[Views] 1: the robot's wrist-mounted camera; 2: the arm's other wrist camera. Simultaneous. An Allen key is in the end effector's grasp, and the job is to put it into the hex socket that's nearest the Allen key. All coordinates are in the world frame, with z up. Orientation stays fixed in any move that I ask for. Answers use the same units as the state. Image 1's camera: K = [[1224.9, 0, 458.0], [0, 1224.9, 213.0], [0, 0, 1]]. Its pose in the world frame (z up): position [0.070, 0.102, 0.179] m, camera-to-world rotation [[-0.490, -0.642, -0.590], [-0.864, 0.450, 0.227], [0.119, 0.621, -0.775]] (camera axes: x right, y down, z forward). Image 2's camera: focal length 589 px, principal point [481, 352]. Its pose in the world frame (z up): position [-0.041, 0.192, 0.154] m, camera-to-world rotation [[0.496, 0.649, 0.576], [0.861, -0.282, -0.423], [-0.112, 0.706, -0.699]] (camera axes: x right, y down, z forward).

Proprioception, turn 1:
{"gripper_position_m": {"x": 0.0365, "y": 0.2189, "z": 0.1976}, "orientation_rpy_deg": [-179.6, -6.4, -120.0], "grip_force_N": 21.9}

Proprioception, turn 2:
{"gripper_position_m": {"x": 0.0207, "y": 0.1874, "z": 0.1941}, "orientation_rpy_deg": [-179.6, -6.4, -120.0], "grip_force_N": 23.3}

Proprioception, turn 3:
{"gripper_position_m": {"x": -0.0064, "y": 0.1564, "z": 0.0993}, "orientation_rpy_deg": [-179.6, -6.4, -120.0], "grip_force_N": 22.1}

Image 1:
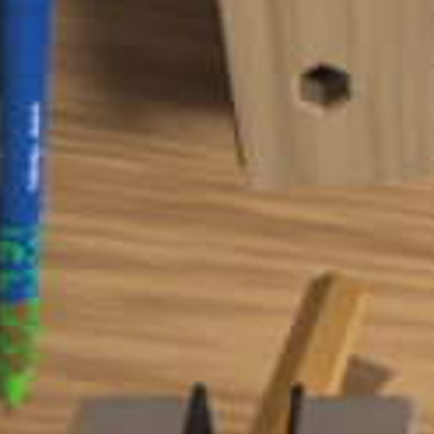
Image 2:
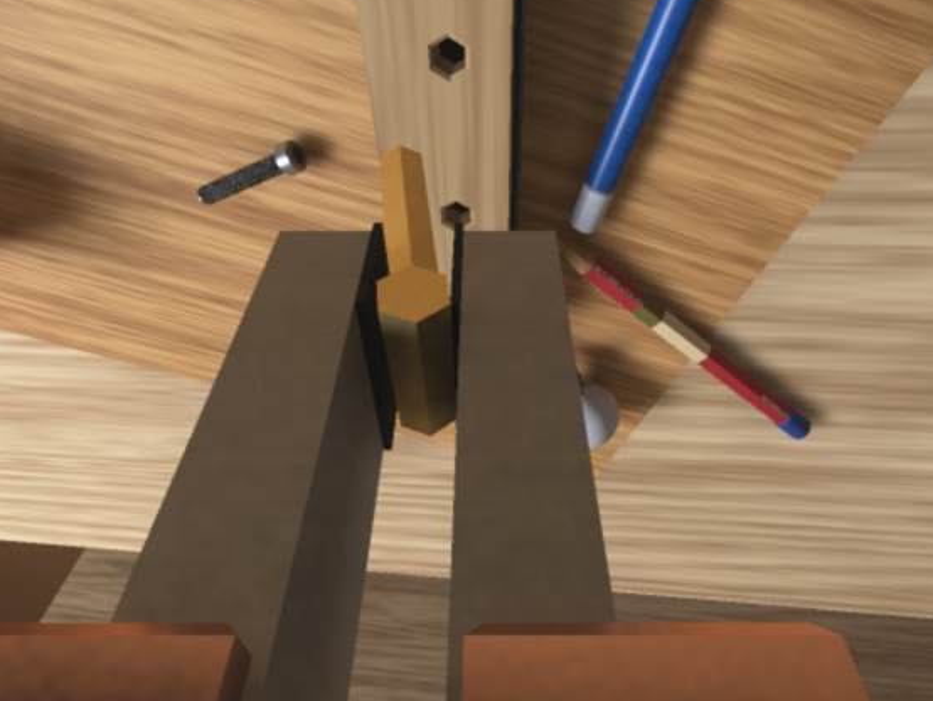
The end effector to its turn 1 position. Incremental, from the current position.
{"x": 0.0429, "y": 0.0625, "z": 0.0983}
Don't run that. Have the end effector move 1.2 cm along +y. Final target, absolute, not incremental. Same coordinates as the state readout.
{"x": -0.0064, "y": 0.1684, "z": 0.0993}
